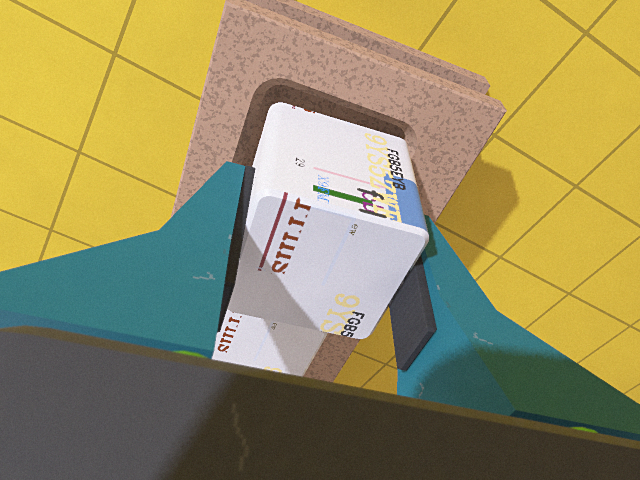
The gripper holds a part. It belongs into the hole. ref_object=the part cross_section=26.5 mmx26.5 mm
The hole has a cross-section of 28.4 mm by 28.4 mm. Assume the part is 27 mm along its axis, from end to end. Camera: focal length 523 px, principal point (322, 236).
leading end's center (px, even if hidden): (320, 177)
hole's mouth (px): (315, 173)
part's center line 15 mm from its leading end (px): (320, 226)
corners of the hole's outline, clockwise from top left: (268, 83), (412, 135), (353, 245), (227, 207)
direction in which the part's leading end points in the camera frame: [0.00, -0.65, 0.76]
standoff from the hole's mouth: 2 mm
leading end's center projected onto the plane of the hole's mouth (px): (320, 172)

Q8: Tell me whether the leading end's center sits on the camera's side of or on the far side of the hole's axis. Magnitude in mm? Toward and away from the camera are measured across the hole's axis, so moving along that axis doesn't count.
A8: 0 mm

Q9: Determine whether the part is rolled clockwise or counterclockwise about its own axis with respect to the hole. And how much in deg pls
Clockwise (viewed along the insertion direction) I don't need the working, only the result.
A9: counterclockwise, 3°

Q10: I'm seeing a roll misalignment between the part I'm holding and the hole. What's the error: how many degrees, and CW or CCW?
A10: 3° CCW

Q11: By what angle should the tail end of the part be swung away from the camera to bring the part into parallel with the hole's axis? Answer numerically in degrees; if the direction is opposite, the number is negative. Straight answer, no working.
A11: -2

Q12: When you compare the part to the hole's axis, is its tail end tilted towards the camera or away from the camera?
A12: away

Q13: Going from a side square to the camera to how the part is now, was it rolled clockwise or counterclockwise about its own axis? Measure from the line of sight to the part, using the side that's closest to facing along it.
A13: clockwise
